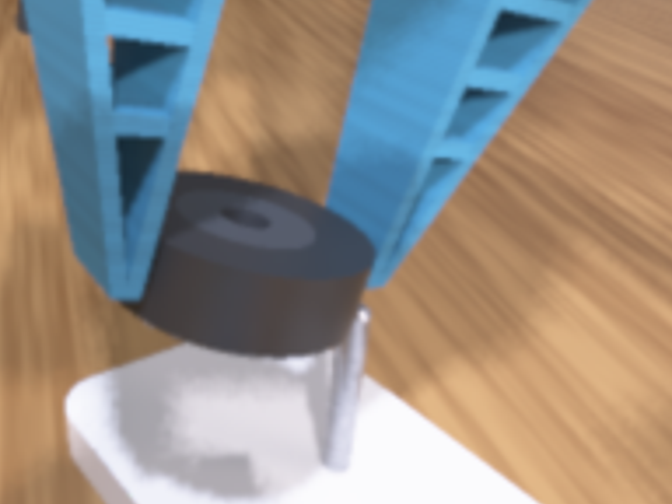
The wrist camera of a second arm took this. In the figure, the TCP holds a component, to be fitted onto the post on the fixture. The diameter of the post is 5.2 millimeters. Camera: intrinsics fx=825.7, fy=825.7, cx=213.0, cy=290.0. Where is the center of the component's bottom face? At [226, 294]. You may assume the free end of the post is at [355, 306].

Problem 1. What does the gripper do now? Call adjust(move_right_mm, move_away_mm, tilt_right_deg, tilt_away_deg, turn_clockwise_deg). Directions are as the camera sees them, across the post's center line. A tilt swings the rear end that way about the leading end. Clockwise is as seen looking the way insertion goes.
adjust(18.7, 14.2, -11, -8, 0)
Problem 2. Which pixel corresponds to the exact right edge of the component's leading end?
[350, 326]
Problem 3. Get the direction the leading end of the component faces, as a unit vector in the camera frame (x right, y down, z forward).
[-0.22, 0.88, 0.41]
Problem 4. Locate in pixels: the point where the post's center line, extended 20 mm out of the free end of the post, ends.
[370, 186]
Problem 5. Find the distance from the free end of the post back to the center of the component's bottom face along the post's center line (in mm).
9.1 mm
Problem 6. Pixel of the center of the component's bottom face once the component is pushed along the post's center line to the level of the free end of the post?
[224, 349]
